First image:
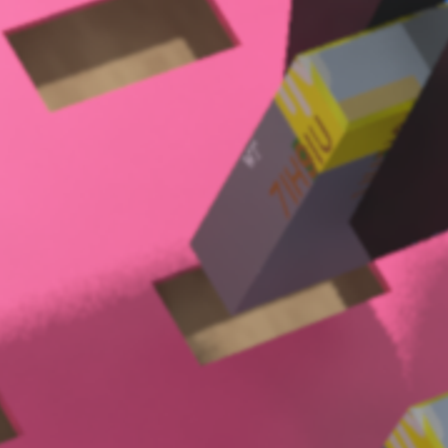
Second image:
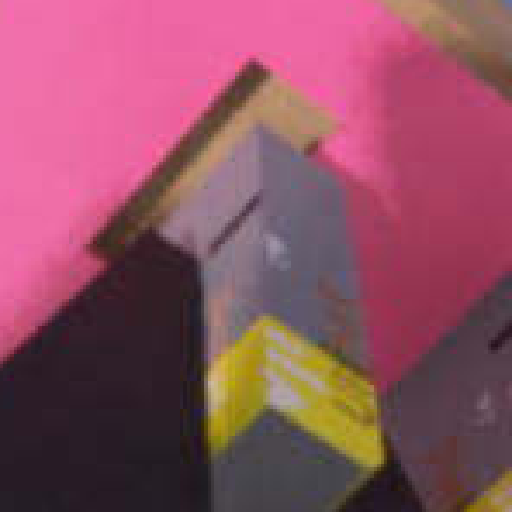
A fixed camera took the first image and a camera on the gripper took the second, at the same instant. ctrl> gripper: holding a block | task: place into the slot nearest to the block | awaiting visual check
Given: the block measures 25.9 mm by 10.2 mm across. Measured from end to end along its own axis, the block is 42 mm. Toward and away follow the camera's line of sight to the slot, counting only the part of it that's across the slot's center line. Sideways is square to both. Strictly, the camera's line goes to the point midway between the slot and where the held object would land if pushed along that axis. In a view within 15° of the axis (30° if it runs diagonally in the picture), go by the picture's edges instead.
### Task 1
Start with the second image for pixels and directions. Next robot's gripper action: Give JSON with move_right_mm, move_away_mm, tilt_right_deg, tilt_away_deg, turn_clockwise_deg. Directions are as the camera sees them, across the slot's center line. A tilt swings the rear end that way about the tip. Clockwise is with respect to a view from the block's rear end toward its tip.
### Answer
{"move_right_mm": -0.3, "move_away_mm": -0.4, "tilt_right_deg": 0, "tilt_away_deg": 0, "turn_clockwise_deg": 0}
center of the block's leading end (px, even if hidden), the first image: (300, 248)
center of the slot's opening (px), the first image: (272, 286)
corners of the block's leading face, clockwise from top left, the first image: (194, 249), (366, 185), (403, 246), (231, 312)
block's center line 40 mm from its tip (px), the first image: (413, 66)
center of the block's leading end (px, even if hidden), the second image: (213, 242)
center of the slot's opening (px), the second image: (211, 189)
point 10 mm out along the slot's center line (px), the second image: (210, 238)
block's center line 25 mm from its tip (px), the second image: (209, 400)
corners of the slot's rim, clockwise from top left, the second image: (251, 56), (345, 125), (174, 311), (81, 250)
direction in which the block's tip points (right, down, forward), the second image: [-0.03, -0.41, 0.91]
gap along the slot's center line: 1.01 cm
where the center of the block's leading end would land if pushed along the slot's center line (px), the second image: (214, 192)
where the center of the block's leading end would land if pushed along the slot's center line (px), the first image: (273, 290)
